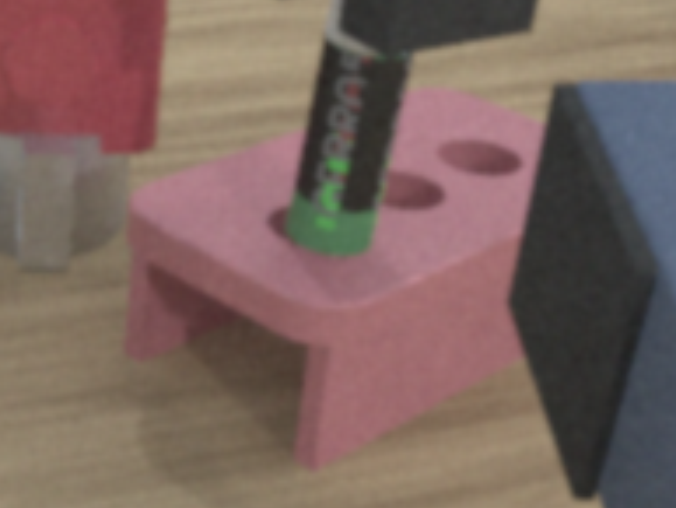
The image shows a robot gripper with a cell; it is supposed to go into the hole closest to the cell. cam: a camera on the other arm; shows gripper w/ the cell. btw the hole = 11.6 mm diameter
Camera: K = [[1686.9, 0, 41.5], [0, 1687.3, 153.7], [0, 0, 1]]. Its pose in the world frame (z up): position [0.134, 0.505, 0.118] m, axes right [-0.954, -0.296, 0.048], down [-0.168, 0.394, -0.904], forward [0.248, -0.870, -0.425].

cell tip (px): (327, 238)
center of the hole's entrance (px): (313, 225)
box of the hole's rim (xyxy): [266, 204, 361, 248]
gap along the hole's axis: 0.5 mm
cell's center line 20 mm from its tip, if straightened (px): (348, 85)
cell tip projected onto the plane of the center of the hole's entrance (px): (327, 241)
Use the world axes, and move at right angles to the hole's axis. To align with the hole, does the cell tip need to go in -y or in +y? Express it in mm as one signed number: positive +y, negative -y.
-3.6
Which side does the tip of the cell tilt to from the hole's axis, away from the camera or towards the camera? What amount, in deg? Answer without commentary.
towards, 2 degrees
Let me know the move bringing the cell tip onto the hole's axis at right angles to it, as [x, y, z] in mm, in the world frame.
[2.2, -3.6, 0.0]
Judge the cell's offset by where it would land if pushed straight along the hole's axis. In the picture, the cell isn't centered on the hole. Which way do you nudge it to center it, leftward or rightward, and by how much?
Leftward, 1.9 mm
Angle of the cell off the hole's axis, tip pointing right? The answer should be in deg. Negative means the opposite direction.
-4
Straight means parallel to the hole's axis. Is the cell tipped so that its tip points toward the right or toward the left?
Its tip points toward the left.
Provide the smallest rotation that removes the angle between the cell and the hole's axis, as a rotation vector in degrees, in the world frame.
[-2, 4, 0]
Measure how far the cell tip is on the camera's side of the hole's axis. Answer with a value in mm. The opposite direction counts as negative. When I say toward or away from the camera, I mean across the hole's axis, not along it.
3.7
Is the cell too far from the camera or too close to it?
Too close to the camera, by 3.7 mm.
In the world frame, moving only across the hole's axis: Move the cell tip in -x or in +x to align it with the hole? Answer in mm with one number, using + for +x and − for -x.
2.2
